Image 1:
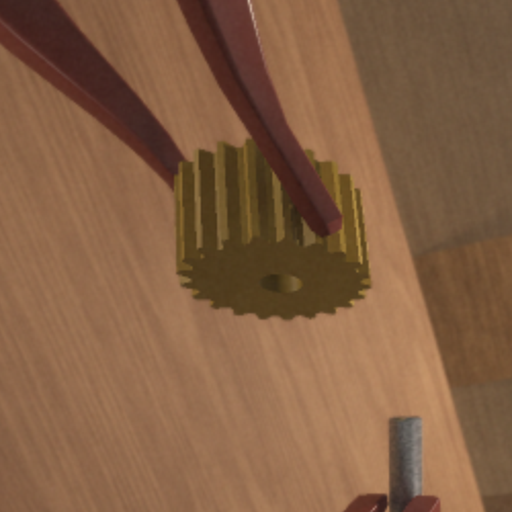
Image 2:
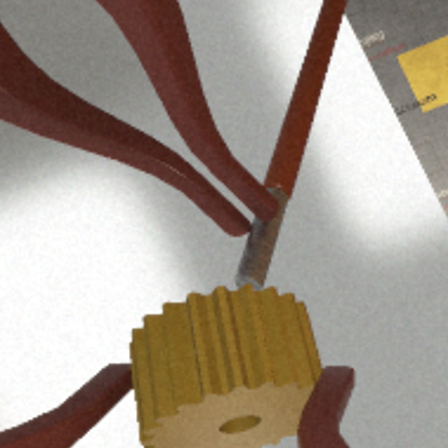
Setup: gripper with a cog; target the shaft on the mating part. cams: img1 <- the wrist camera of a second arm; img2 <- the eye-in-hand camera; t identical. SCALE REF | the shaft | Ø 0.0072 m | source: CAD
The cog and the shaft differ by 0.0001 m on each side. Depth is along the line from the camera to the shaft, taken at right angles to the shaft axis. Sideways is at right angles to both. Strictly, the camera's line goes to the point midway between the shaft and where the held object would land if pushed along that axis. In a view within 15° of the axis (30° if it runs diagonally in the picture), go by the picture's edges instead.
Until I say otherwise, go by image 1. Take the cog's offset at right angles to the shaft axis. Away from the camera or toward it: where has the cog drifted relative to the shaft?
Toward it

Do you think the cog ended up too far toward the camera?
Yes

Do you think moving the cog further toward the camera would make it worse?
Yes

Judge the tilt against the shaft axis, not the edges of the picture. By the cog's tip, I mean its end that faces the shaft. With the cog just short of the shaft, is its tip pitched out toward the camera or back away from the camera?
Out toward the camera

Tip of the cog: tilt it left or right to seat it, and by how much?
Left by 4°

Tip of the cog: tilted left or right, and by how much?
Right by 4°

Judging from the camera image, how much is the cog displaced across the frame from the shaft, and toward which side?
23.6 mm toward the left
